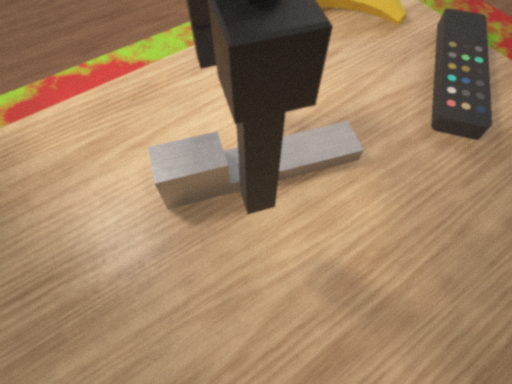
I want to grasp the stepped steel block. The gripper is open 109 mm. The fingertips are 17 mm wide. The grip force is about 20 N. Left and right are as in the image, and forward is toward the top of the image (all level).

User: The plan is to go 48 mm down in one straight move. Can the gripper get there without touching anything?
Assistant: Yes
